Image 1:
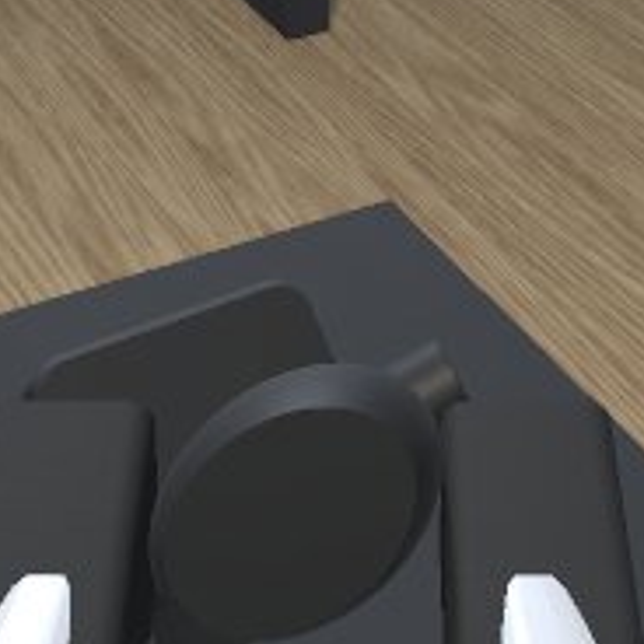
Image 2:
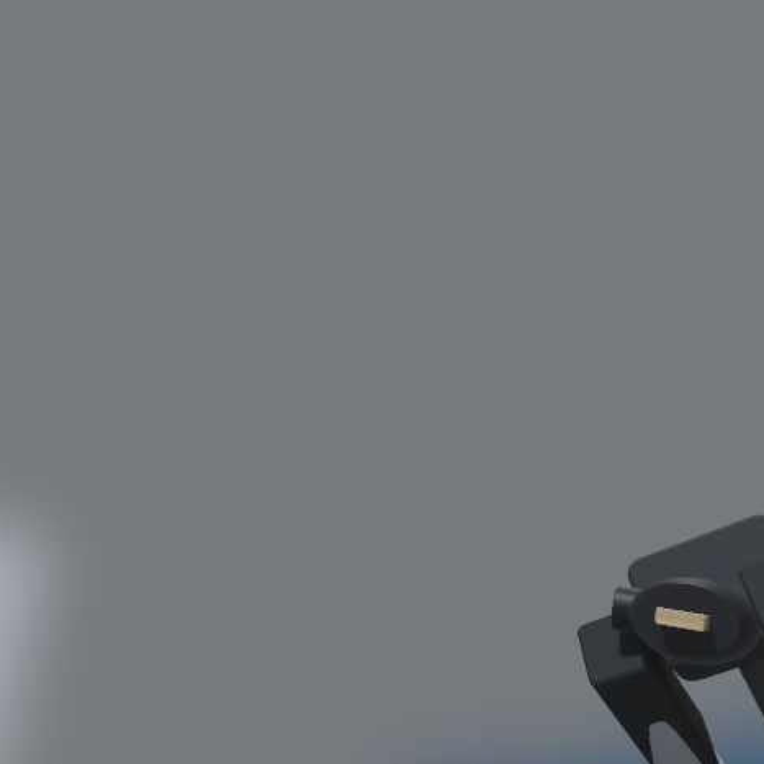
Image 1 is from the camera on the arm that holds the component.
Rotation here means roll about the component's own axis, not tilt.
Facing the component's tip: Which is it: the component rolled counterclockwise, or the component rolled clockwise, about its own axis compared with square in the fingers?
clockwise

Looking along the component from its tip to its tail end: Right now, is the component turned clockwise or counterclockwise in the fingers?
clockwise
